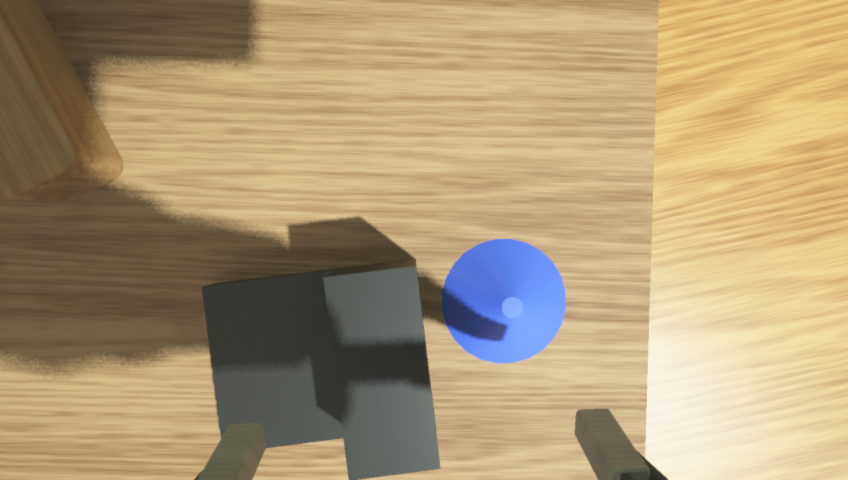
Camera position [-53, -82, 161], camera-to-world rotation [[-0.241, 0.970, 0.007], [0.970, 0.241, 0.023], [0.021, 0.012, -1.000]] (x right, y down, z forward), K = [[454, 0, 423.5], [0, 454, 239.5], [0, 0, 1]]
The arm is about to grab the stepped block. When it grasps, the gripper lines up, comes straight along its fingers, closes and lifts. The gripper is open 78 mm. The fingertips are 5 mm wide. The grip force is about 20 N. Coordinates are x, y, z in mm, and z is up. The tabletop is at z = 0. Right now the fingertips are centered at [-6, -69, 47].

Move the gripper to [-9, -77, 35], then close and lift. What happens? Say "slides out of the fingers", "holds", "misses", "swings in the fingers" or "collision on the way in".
holds
